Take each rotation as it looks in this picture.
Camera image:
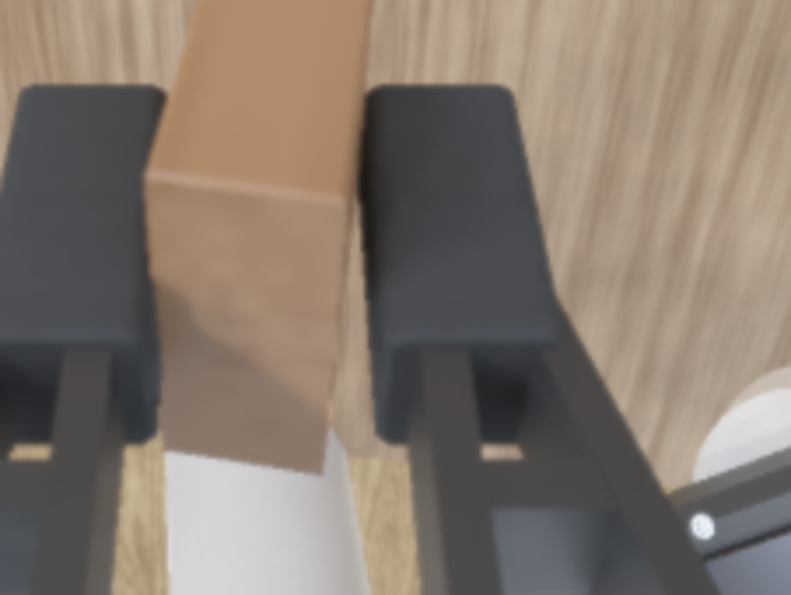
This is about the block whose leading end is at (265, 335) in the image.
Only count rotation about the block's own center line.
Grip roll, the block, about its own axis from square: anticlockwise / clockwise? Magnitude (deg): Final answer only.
Clockwise, 9 deg
